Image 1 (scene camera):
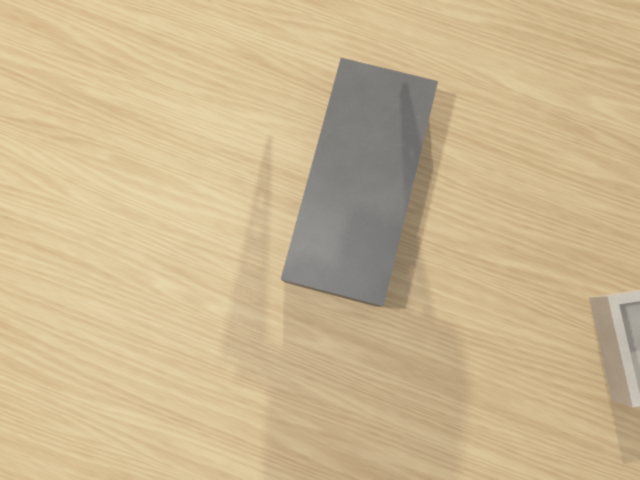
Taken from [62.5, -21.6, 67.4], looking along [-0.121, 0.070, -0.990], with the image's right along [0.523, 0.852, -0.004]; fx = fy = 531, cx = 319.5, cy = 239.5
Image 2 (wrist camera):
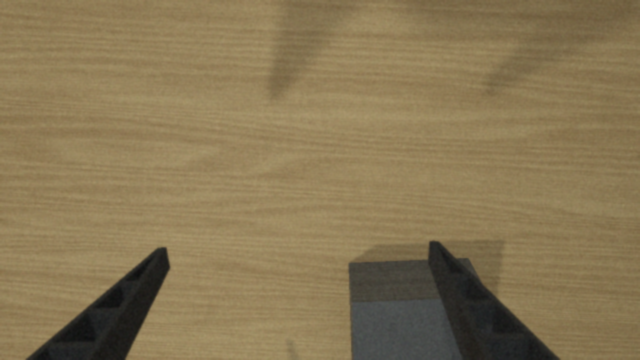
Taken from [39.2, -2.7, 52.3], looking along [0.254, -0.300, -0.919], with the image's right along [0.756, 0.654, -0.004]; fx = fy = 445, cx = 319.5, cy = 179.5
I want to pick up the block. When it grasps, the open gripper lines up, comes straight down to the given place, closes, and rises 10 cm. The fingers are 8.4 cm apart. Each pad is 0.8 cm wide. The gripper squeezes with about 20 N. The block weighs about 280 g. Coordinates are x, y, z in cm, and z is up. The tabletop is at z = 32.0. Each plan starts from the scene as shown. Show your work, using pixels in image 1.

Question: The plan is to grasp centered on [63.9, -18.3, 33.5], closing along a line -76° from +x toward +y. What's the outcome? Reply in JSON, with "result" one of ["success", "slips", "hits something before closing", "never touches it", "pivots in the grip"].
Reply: Open fingertips: [331, 354] and [423, 259]
Their height above the table: 1.5 cm
Way in: clear.
The fingers overlap it by 1.8 cm from their tips.
They meet a corner or a slope.
That's too steep for friction to hold.
Answer: {"result": "slips"}

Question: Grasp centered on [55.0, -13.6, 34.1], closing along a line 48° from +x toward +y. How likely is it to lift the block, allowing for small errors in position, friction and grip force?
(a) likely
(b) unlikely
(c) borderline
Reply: Open fingertips: [302, 139] and [430, 161]
Their height above the table: 2.1 cm
Way in: clear.
The fingers overlap it by 1.2 cm from their tips.
Width at the pads: 6.4 cm
Once gripped, the pads press on it head-on.
Weight: about 280 g
Center of mass: [359, 184], 2.2 cm horizontally from the middle of where it's gripped
The pads can hold that.
Answer: a
